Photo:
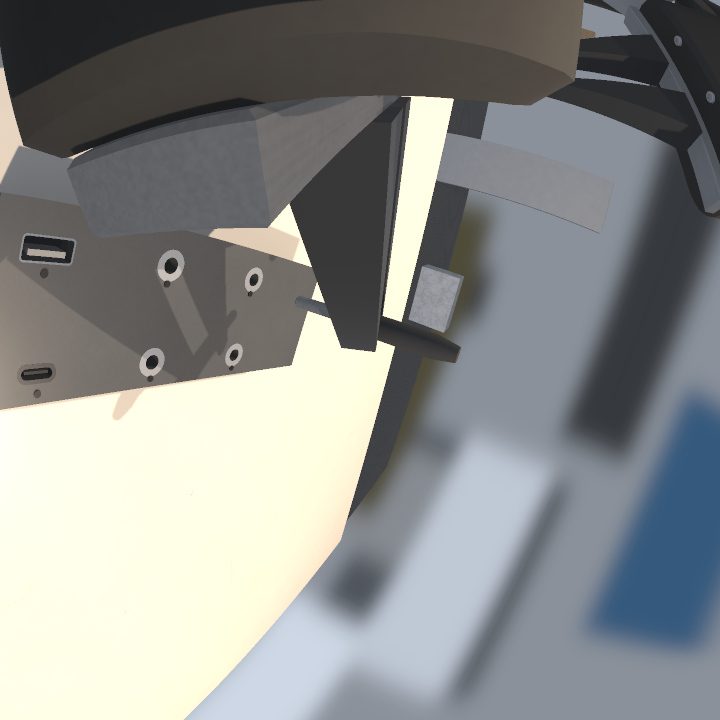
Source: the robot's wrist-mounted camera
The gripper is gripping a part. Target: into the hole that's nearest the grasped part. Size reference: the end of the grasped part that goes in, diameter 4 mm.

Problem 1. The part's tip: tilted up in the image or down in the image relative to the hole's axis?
Down

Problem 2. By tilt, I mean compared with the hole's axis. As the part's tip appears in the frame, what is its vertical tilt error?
Tip tilted down

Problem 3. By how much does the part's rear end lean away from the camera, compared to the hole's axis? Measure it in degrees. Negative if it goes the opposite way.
-0.6

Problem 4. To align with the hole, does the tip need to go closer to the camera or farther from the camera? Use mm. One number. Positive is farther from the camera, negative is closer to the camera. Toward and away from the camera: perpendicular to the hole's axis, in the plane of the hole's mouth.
-1.6

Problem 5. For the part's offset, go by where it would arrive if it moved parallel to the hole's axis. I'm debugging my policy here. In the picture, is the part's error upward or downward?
Downward
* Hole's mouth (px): [253, 279]
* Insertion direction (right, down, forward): [-0.86, -0.37, 0.34]
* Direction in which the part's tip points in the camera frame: [-0.87, -0.33, 0.35]
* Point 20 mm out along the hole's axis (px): [298, 295]
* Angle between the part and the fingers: 88.0°
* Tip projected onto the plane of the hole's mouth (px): [255, 285]
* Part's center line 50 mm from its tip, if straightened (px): [445, 358]
